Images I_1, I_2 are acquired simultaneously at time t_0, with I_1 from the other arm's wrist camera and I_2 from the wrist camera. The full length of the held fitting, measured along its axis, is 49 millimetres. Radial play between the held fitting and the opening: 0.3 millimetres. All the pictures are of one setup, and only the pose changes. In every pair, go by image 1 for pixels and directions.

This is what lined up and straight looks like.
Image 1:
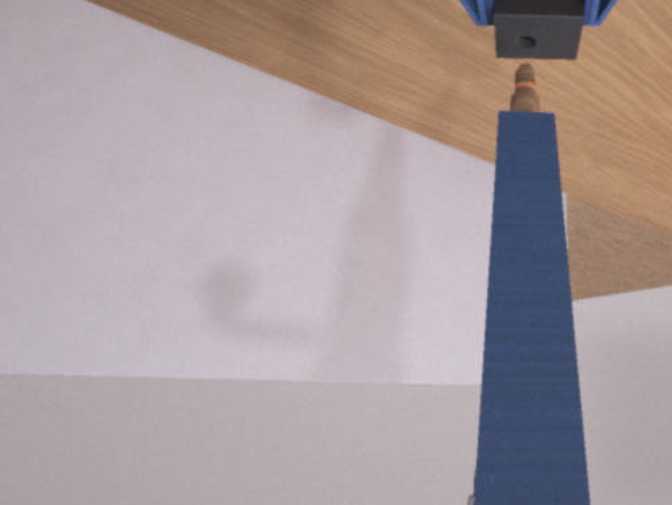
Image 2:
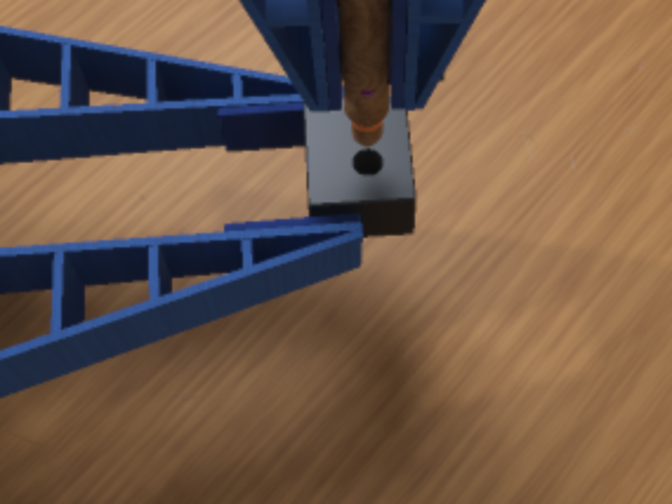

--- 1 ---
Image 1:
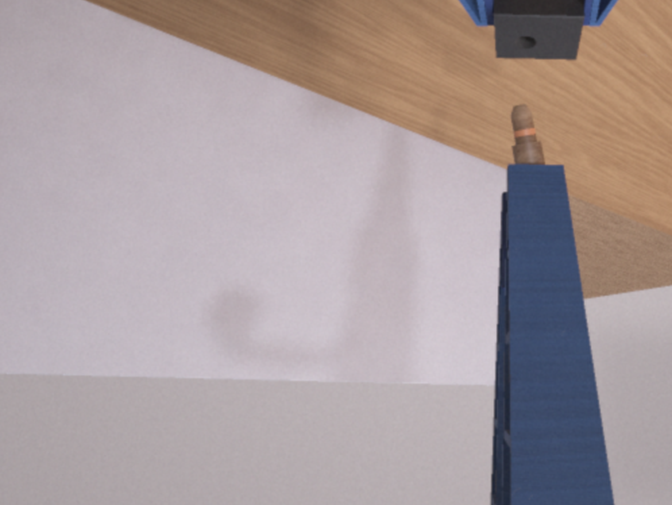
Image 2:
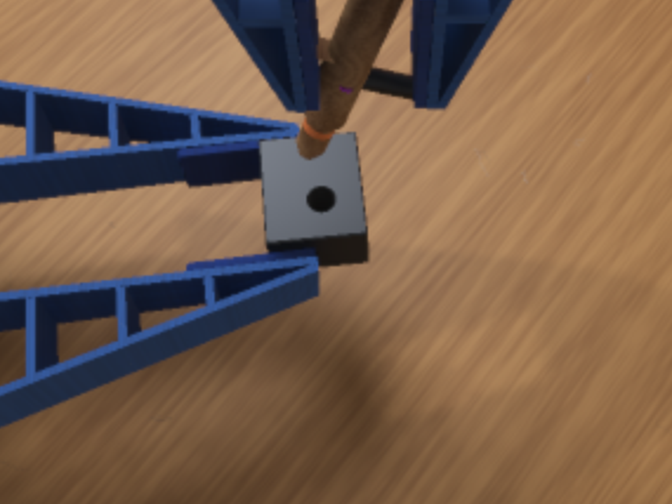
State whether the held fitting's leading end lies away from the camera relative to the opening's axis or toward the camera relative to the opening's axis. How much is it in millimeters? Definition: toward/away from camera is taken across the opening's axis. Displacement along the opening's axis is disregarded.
toward, 1.6 mm
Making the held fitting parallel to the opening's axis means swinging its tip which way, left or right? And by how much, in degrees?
right, 11°

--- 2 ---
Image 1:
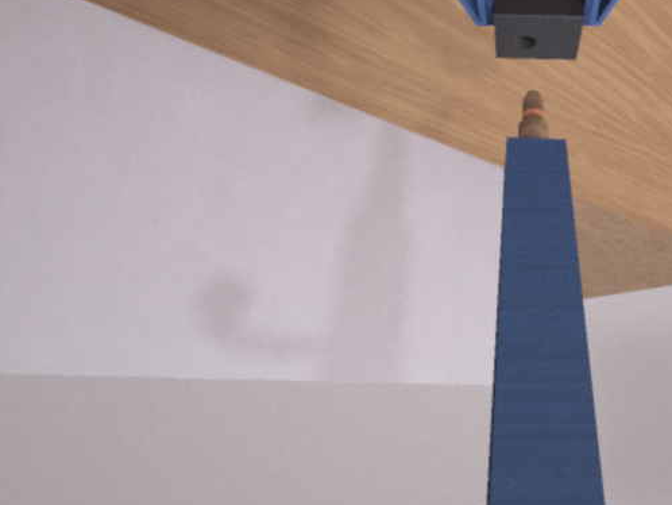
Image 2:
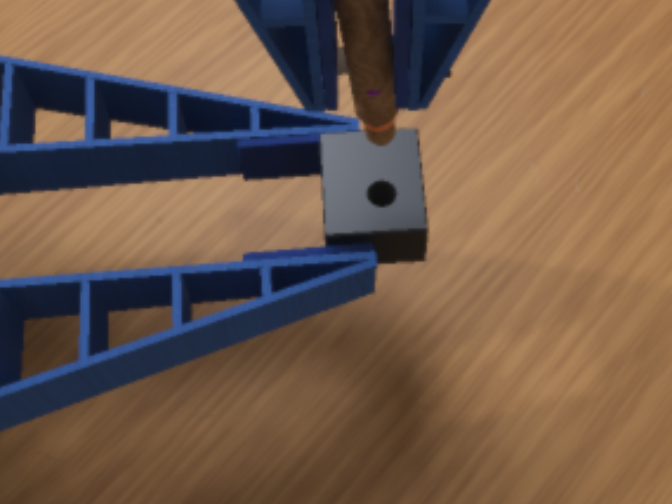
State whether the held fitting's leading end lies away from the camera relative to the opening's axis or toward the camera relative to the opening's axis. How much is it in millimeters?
away, 0.2 mm
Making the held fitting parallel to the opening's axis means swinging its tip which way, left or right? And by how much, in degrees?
0°
